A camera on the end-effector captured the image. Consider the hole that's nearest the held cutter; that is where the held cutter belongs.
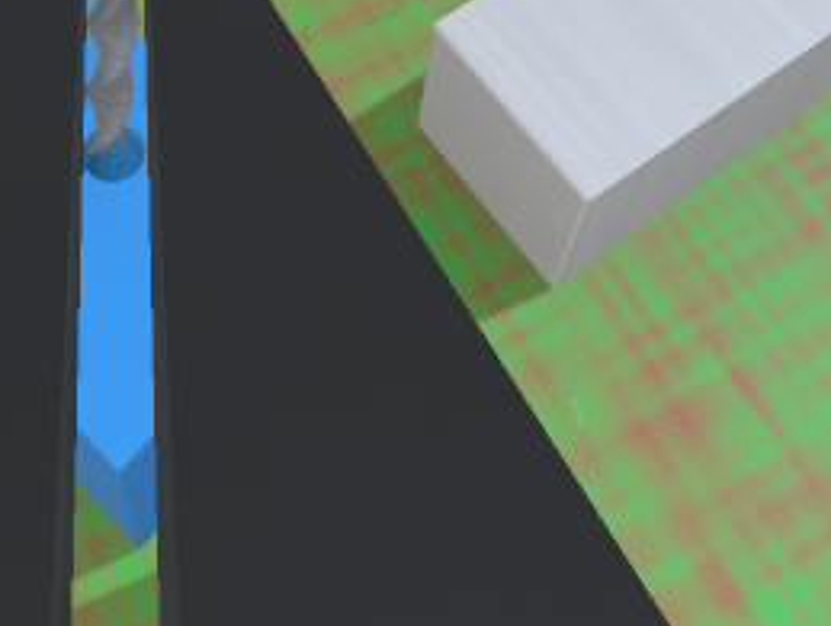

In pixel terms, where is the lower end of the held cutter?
[106, 139]
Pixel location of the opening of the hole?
[112, 151]
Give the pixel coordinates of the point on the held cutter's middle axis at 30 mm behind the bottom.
[110, 32]
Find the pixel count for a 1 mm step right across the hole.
6.9
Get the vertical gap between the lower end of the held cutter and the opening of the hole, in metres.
0.003 m
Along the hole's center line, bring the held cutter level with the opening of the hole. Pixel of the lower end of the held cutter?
[107, 147]
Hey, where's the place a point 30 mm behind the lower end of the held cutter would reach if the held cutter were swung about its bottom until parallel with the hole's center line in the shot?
[87, 38]
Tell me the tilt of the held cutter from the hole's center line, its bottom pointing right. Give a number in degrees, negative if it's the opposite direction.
-6
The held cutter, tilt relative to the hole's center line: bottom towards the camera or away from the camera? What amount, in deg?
Towards, 1 degree
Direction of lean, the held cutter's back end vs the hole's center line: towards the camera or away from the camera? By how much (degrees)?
Away, 1 degree
